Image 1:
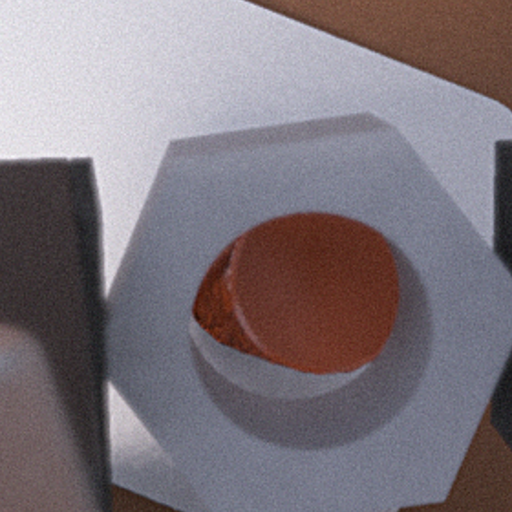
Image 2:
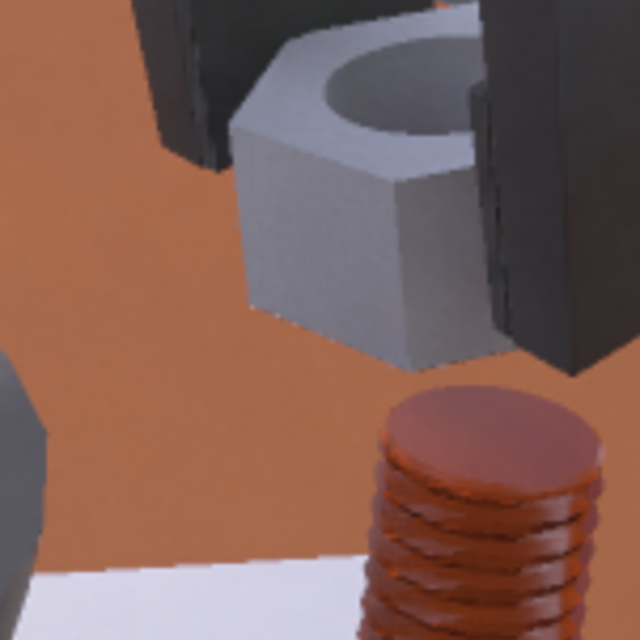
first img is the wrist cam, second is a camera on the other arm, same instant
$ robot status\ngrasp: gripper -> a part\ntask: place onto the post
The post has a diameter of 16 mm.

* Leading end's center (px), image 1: (290, 293)
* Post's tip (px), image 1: (323, 280)
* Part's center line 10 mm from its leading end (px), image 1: (305, 320)
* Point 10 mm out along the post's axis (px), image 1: (345, 279)
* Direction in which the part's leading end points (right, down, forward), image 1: [0.03, -0.11, 0.99]
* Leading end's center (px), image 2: (459, 265)
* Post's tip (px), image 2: (494, 432)
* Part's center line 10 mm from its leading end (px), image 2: (450, 132)
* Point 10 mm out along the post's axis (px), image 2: (510, 300)
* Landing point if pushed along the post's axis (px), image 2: (443, 410)
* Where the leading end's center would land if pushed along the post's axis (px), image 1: (271, 292)

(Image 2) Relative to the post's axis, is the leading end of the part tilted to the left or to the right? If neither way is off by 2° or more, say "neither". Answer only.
Right

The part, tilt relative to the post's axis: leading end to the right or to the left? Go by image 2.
Right

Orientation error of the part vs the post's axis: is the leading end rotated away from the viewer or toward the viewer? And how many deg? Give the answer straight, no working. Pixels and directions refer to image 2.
Away, 5°

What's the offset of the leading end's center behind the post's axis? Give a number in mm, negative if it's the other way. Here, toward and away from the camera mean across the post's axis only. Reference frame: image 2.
2.5

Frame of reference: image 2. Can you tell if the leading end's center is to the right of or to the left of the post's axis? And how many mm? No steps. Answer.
Left, 3.7 mm

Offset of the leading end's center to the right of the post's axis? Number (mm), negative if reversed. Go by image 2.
-3.7

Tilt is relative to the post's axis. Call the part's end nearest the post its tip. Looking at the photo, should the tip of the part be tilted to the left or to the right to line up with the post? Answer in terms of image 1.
To the left.

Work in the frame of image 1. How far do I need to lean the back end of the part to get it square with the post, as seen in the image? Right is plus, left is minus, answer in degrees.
3°

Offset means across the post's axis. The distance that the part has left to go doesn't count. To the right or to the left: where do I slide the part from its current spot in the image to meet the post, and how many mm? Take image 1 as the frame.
To the right, 4.3 mm
